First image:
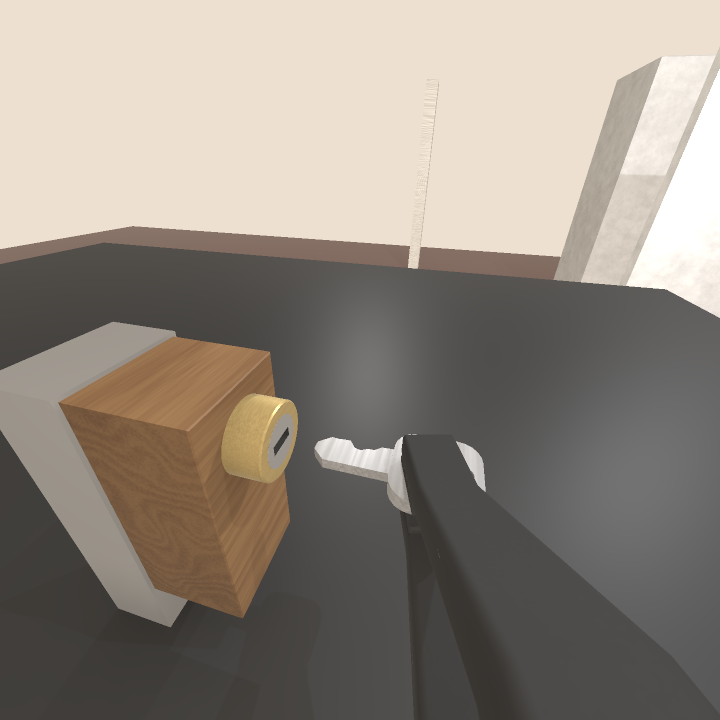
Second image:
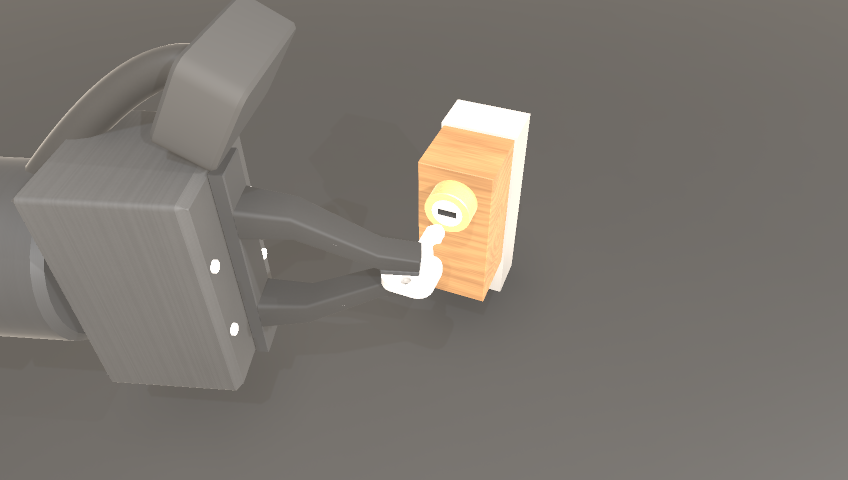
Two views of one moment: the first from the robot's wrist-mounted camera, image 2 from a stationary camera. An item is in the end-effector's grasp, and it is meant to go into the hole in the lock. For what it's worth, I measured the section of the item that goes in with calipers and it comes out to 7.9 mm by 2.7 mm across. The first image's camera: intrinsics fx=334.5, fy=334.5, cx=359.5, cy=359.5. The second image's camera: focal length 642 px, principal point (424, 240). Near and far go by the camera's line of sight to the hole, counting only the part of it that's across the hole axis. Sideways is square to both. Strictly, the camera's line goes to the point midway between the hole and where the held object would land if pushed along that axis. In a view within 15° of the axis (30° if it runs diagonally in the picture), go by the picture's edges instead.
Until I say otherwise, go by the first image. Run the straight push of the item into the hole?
Yes. It's lined up and straight, so slide it straight in.
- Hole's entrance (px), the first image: (281, 440)
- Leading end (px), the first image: (316, 448)
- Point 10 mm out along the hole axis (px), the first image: (318, 448)
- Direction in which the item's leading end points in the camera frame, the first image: [-0.97, -0.15, 0.21]
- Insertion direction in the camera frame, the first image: [-0.97, -0.15, 0.20]
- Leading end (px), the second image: (438, 227)
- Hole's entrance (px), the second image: (446, 213)
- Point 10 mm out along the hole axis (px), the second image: (438, 227)
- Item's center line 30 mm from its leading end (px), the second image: (411, 274)
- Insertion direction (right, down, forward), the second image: [0.37, -0.62, 0.69]
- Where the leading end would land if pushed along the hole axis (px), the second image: (446, 213)
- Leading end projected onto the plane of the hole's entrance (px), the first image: (281, 441)
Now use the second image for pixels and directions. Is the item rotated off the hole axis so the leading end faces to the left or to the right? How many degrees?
0°
